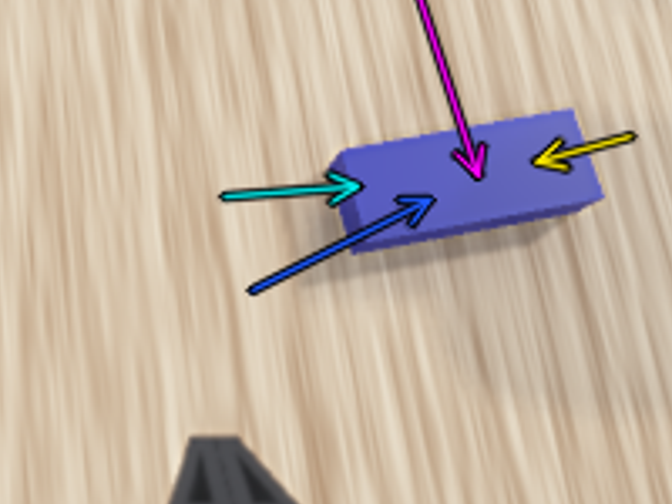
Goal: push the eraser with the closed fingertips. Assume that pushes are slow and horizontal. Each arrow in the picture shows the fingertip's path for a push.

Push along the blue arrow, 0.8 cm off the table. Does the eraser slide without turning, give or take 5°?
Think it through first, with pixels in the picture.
The push goes from (252, 290) to (429, 199).
In the picture, it goes mostly right.
The center of mass is at (461, 182). Projected to the push's height, it's at (464, 179).
The push's line passes through the center of mass.
Pushing right, through the center of mass, slides it with almost no turn.
Answer: Yes.
